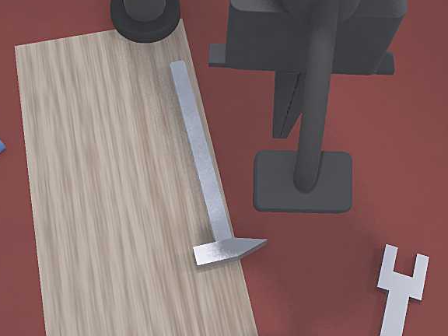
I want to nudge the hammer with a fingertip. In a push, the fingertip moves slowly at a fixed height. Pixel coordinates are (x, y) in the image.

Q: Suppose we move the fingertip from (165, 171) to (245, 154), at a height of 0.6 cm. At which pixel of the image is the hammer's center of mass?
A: (219, 234)

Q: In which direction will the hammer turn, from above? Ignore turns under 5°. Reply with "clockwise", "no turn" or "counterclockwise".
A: clockwise
